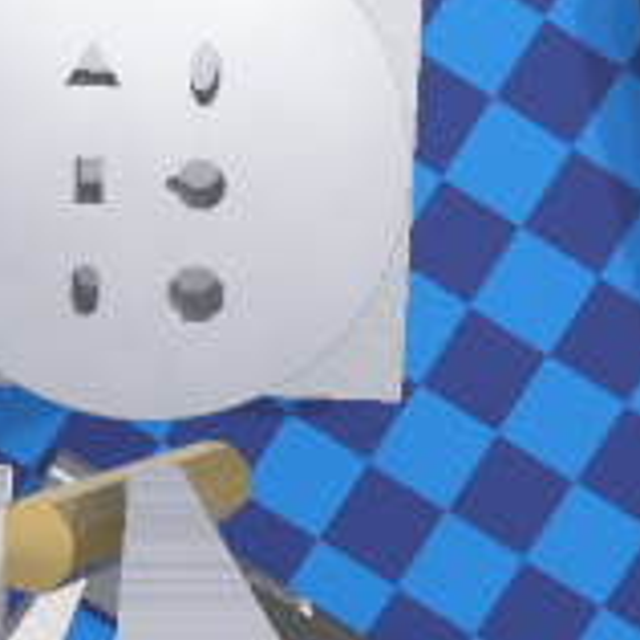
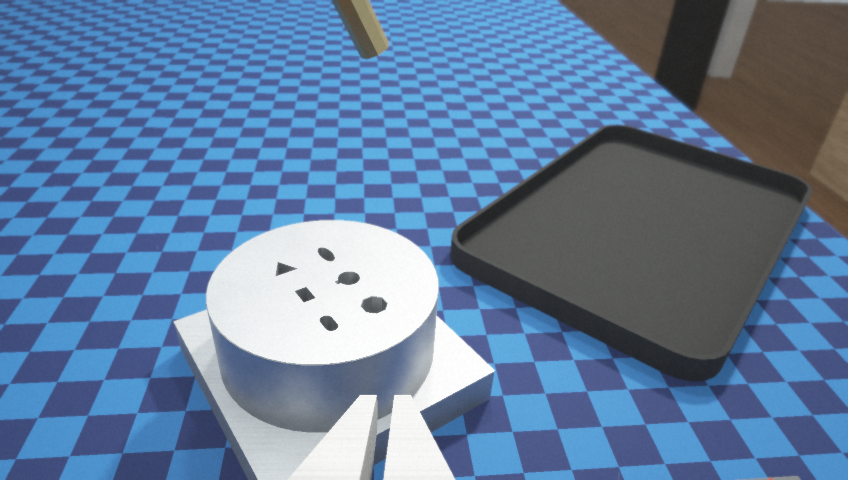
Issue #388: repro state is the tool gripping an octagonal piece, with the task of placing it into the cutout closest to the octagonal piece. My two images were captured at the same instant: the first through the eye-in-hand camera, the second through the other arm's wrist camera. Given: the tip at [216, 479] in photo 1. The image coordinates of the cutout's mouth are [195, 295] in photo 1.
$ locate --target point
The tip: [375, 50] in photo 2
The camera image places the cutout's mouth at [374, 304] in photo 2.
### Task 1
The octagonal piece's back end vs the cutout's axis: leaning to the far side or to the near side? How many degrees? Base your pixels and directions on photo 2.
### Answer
6° to the near side
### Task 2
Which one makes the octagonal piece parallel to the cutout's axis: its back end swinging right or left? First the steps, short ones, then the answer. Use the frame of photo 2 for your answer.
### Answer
Tip at [375, 50]
10 mm back along its center line: [358, 17]
If it were straight, that would be at [375, 12]
The difference has a component of 16.6 px left
At about 3.81 px/mm, that's 16.6 / 3.81 = 4.4 mm
Its back end leans asin(4.4 / 10) = 26° that way, so its tip points right
=> right
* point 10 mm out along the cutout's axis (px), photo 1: [196, 310]
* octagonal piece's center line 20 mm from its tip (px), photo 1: [140, 506]
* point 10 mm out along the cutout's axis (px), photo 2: [374, 282]
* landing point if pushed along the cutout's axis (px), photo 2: [375, 301]
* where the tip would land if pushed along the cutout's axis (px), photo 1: [203, 288]
